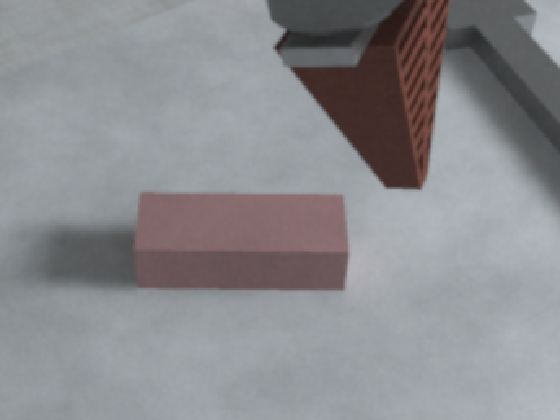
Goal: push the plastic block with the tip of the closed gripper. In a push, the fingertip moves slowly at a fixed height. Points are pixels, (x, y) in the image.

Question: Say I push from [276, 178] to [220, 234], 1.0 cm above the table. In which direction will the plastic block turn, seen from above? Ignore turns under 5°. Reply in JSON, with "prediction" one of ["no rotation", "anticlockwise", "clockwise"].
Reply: {"prediction": "anticlockwise"}
